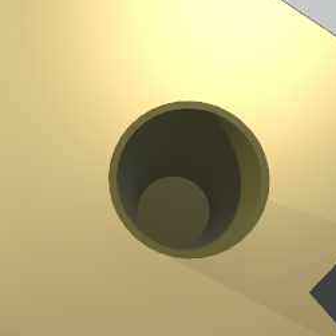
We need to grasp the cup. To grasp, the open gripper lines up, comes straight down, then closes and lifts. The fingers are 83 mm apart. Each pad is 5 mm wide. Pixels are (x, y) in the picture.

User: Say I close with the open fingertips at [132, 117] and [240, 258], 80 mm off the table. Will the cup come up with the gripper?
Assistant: Yes
